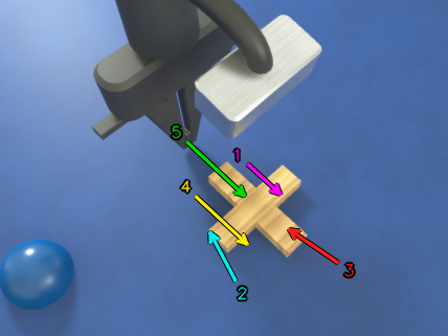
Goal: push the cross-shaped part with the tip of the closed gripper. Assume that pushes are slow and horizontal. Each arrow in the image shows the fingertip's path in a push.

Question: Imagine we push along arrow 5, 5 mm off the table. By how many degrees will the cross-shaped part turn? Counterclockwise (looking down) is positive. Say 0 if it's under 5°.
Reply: 0
